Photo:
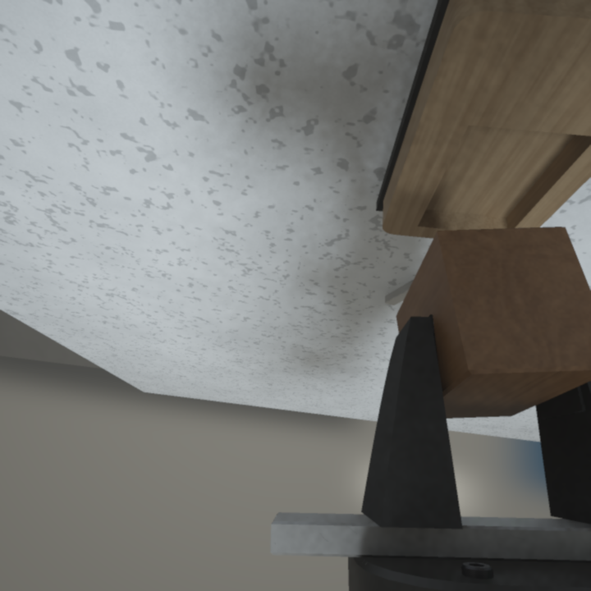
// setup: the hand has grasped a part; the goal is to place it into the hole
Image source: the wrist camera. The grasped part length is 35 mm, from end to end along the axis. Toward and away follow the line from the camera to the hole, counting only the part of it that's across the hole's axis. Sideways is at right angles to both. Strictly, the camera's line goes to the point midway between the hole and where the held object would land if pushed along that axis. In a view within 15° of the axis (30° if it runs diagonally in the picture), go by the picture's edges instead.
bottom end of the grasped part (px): (465, 277)
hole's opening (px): (491, 189)
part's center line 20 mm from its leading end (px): (481, 343)
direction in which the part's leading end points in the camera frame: [-0.03, -0.89, 0.46]
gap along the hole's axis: 39.1 mm
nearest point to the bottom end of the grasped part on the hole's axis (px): (499, 295)
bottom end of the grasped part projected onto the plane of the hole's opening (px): (460, 167)
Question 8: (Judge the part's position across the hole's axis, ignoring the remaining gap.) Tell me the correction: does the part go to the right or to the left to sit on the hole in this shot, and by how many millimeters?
To the right, 8.9 millimeters
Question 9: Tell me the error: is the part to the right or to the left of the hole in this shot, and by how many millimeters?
To the left, 8.9 millimeters
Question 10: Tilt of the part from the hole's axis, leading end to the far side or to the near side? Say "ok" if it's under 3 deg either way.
ok
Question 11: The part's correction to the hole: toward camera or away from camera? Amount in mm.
Away from camera, 14.3 mm.
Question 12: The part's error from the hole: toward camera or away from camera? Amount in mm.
Toward camera, 14.3 mm.
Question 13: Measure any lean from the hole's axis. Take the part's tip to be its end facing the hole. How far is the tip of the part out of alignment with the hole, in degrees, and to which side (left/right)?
10 degrees, left
